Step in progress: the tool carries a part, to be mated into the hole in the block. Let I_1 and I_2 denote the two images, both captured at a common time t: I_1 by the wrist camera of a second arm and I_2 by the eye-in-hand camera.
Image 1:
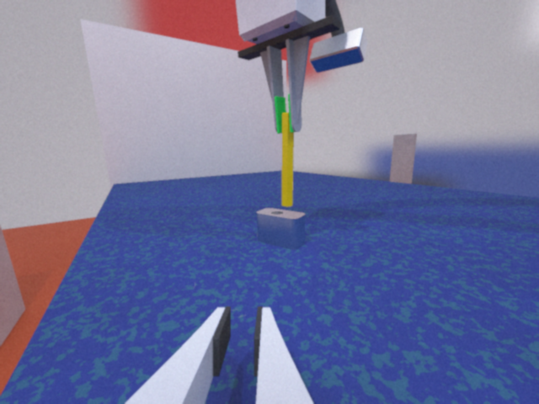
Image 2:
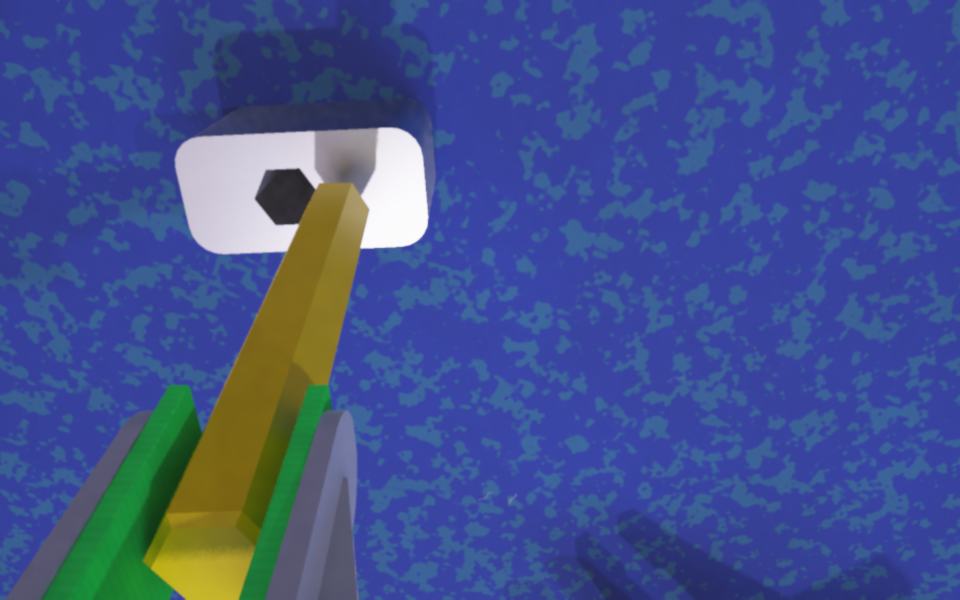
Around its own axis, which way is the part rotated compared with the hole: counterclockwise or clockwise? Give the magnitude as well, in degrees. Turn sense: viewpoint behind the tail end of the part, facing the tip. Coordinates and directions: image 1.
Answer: Clockwise, 3 degrees
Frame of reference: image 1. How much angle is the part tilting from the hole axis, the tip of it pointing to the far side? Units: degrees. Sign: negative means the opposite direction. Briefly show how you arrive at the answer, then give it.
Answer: If it were straight, the part would be seen about 76° from end-on
It's seen about 73° from end-on
Its tail end leans 76 - 73 = 3° to the near side, so its tip points to the far side
Answer: 3
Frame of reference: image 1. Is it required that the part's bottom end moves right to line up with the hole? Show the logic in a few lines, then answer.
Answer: Tip at (287, 205), hole at (277, 212)
Gap along the axis ≈ 10.2 mm
Pushed straight in, it lands at (287, 214)
Its miss has a component of 10.0 px right
Scale that way ≈ 0.87 px/mm
Offset = 10.0 / 0.87 = 11.5 mm
Answer: No
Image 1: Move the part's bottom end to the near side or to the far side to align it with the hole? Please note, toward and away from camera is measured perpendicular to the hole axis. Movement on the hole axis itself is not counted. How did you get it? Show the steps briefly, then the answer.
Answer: Image 1: tip at (287, 205), hole at (277, 212)
Image 2: tip at (338, 208), hole at (287, 197)
Let g be the gap along the axis, d the offset away from image 1's camera, and s the offset to the right in image 1
s ≈ 11.5 mm
In image 1 it looks 8.0 mm out along the axis: 0.96 g + 0.27 d - 0.01 s = 8.0
In image 2 it looks 9.6 mm across the axis (right is positive): -0.97 d + 0.25 s = 9.6
Solving: g = 10.4 mm, d = -6.9 mm
Answer: Far side
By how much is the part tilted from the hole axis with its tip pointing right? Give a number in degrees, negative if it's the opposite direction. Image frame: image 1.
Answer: -1
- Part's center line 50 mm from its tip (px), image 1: (287, 160)
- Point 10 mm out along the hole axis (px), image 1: (277, 204)
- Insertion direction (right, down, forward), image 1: [0.03, 0.97, 0.22]
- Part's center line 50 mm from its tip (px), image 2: (298, 322)
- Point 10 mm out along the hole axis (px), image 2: (276, 211)
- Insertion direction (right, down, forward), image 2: [0.00, -0.43, 0.90]
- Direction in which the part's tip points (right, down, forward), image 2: [-0.05, -0.46, 0.89]
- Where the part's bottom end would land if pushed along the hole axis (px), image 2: (346, 193)
